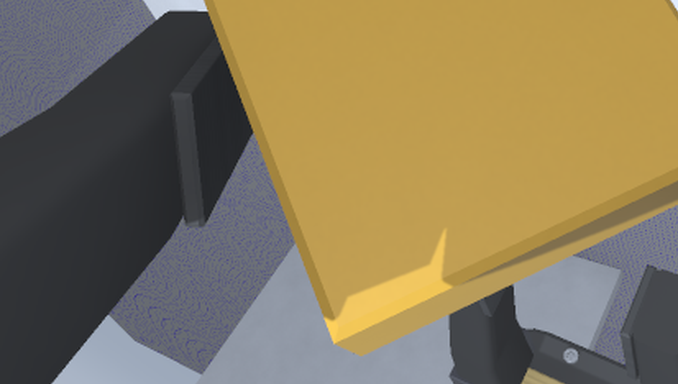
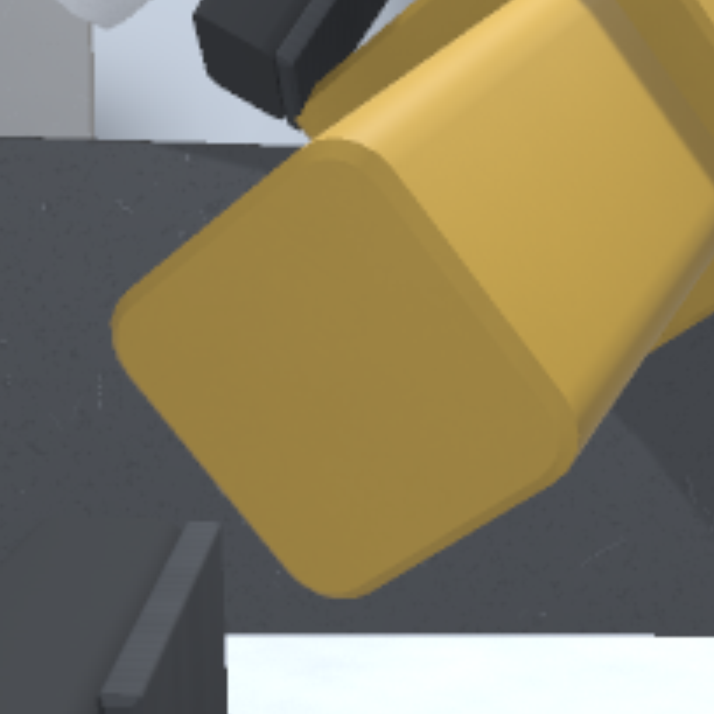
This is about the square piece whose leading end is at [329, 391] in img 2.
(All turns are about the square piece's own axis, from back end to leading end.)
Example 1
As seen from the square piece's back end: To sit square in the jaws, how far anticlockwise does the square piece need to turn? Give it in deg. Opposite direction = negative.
-26
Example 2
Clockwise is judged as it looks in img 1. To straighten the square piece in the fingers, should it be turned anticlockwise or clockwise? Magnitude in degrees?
Clockwise, 26°
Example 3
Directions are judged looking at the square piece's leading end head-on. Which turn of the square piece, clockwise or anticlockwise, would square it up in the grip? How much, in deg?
Anticlockwise, 26°
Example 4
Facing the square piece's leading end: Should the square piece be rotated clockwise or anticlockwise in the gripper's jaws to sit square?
Anticlockwise
